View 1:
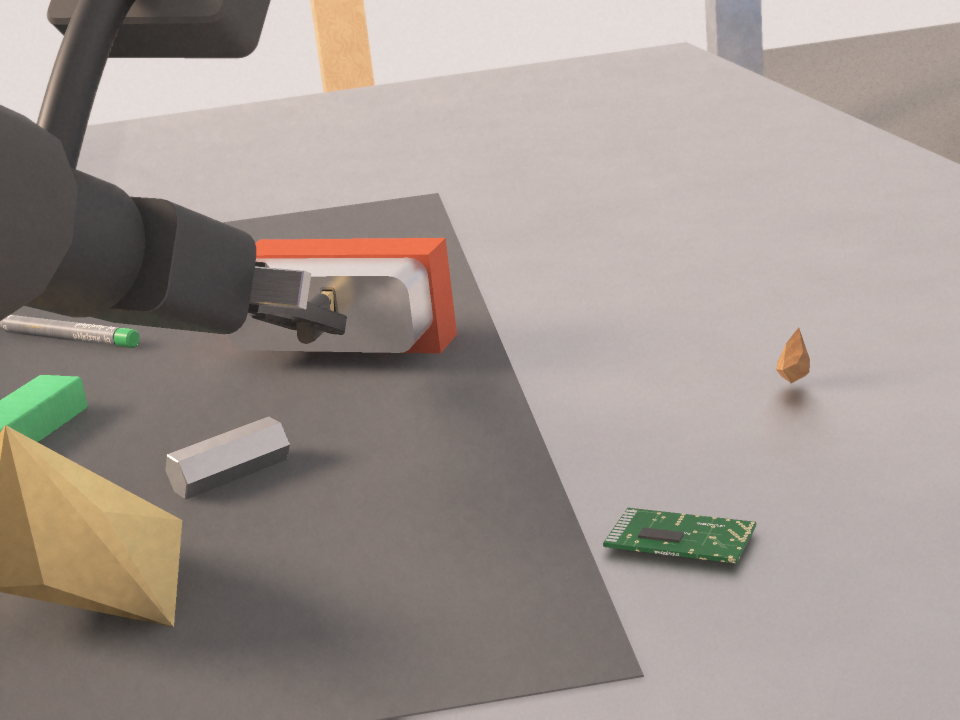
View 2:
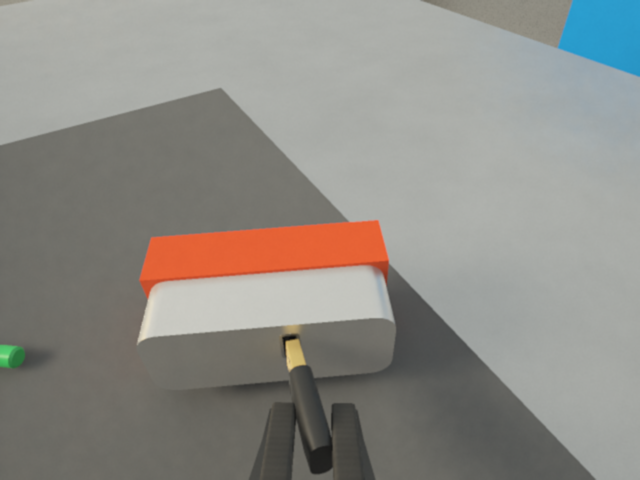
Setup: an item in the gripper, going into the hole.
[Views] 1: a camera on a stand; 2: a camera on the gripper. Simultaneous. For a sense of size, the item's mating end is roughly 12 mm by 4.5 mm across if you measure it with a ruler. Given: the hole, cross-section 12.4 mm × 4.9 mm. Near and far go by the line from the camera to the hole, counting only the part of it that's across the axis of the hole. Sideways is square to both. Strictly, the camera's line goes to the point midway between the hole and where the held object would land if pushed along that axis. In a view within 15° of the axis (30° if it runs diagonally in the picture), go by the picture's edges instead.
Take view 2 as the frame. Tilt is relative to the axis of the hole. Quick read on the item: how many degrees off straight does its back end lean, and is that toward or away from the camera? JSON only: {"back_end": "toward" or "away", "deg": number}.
{"back_end": "toward", "deg": 8}
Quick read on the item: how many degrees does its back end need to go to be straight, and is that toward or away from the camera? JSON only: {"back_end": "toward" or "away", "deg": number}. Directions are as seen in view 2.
{"back_end": "away", "deg": 8}
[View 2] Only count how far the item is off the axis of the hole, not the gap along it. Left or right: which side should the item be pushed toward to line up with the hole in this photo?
left
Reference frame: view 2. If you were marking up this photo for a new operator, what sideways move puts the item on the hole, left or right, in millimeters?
Left, 1 mm
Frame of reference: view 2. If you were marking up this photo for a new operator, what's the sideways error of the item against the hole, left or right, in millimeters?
Right, 1 mm
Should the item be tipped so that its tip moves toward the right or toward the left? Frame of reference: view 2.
Its tip should move toward the right.
